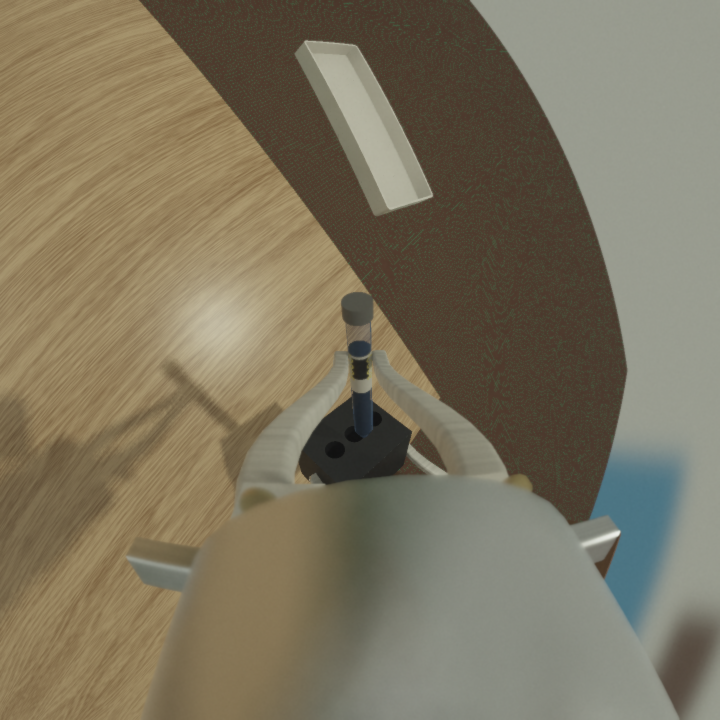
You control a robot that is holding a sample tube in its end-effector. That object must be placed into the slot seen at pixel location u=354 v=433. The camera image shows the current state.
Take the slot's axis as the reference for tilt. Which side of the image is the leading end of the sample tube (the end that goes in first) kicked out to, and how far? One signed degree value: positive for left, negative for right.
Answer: -3°
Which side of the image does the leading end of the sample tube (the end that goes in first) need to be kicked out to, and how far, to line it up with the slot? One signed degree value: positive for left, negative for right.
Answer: 3°
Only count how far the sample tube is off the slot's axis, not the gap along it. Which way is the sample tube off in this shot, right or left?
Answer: It's off to the right.
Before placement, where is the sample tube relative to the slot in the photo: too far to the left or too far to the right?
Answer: It's too far to the right.
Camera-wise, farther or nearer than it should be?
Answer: Nearer
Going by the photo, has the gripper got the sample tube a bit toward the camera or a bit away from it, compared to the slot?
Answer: A bit toward the camera, 8.9 mm.
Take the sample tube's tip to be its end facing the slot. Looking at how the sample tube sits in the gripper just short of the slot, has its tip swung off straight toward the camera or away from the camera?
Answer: Its tip has swung 2° away from the camera.
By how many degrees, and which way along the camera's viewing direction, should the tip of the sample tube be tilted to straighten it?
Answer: 2° toward the camera
